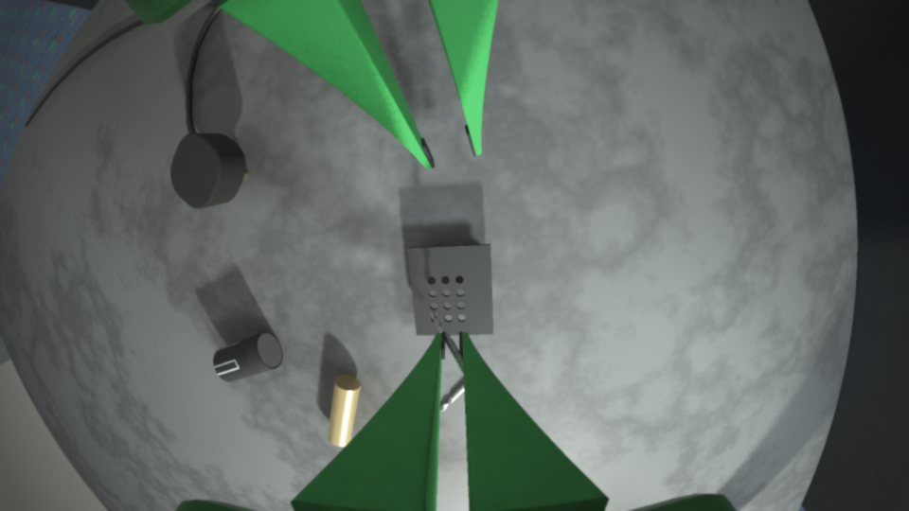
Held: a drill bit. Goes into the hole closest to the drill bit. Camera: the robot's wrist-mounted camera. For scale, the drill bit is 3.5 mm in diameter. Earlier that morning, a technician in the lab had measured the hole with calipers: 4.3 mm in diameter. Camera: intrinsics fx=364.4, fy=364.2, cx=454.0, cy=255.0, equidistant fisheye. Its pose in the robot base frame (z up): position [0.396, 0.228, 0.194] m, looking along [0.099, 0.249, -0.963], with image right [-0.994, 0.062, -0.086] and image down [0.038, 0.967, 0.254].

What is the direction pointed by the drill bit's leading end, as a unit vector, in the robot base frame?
[0.36, -0.05, -0.93]
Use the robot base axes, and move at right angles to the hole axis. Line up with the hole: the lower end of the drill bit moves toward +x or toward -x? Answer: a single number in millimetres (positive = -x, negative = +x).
-0.7
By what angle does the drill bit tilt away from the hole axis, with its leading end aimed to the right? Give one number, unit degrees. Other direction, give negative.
-21
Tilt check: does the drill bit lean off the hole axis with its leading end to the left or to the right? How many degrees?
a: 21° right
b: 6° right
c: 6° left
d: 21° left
d
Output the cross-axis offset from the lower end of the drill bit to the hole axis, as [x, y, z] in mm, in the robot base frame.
[0.7, -0.2, 0.0]
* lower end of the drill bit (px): (433, 312)
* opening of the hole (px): (433, 306)
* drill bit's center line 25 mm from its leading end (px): (445, 334)
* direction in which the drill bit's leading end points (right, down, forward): [-0.28, -0.27, 0.92]
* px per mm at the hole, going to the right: 1.9
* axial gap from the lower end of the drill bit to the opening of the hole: 7.4 mm
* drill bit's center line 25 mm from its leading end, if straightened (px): (425, 334)
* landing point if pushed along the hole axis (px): (434, 306)
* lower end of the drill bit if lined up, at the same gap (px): (431, 311)
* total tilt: 21°
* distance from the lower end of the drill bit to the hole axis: 0.7 mm
